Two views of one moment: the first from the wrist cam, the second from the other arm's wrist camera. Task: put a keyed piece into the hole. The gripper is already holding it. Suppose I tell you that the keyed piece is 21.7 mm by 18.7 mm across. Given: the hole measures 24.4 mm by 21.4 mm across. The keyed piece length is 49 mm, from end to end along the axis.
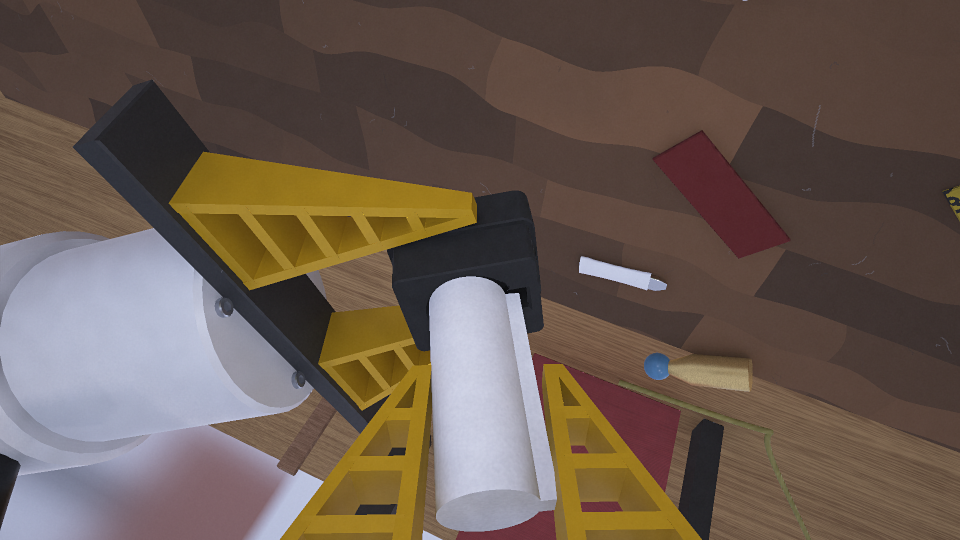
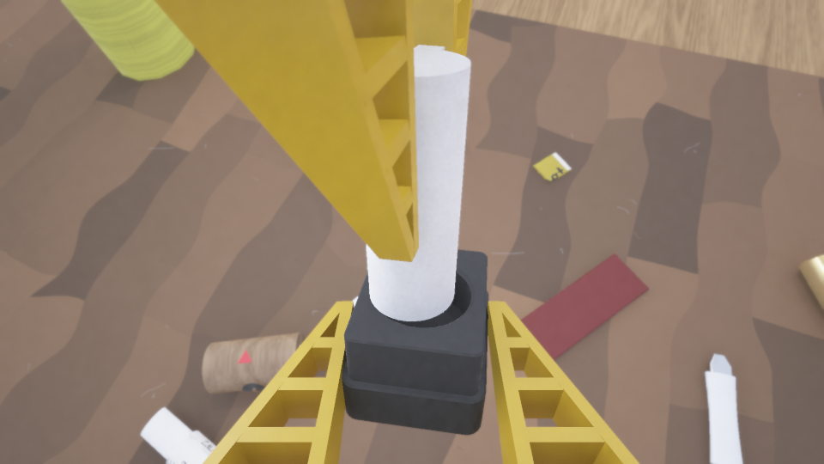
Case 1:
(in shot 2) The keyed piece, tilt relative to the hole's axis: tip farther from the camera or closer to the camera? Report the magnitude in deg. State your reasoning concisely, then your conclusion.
If it were straight, the keyed piece would be seen about 49° from end-on
It's seen about 49° from end-on
Its back end leans 49 - 49 = 0°
=> 0°
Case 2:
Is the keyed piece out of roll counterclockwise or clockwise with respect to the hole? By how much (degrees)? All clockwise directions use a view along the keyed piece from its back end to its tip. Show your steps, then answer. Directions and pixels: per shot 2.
Across its tip, its midline runs from [372, 282] to [452, 299]
Matched to the hole, that would run from [371, 286] to [453, 295]
So it's rolled about 8° clockwise
=> clockwise, 8°
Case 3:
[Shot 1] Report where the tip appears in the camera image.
[467, 303]
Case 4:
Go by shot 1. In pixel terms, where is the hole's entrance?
[472, 309]
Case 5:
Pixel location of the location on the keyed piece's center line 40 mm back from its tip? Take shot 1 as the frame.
[484, 463]
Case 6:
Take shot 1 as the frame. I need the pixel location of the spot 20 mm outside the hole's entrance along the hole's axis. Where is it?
[480, 378]
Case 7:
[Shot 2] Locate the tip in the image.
[412, 290]
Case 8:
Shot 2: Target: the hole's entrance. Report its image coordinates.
[423, 290]
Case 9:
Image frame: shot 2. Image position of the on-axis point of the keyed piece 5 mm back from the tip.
[412, 273]
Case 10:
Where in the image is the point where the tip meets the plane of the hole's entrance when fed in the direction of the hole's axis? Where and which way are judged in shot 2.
[412, 291]
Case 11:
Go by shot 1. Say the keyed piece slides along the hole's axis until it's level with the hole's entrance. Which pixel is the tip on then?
[467, 303]
